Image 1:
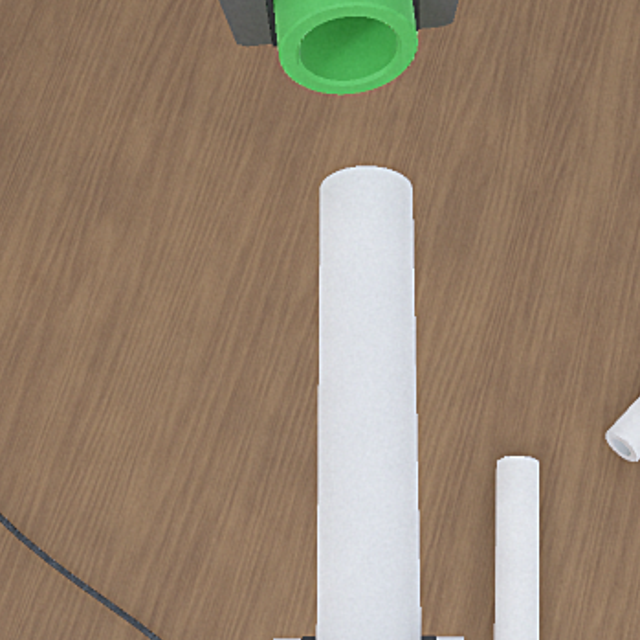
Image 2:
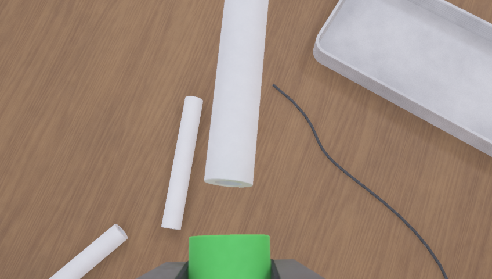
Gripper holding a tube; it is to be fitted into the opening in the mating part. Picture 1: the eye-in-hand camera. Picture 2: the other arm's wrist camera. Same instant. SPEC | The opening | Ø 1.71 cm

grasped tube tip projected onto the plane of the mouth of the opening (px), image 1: [355, 104]
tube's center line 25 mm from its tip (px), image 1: [367, 319]
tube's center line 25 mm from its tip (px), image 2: [235, 113]
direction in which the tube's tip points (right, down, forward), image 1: [-0.01, -0.96, 0.26]
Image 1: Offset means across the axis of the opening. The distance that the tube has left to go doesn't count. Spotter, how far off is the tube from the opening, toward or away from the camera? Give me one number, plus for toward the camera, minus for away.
-14.9 mm
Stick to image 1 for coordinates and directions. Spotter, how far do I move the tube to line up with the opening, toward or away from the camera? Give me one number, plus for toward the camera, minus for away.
+14.9 mm
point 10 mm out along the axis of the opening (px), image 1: [355, 103]
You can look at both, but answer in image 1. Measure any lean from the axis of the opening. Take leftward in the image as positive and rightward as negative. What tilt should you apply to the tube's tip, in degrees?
6.2°
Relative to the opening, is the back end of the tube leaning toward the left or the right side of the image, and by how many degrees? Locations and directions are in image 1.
Toward the left side, 6.2 degrees
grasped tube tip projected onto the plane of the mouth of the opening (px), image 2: [228, 237]
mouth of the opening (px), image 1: [348, 52]
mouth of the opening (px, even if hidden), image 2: [229, 236]
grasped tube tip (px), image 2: [228, 183]
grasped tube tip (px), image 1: [366, 191]
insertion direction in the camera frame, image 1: [-0.12, -0.96, 0.26]
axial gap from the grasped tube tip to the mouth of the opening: 18.1 mm
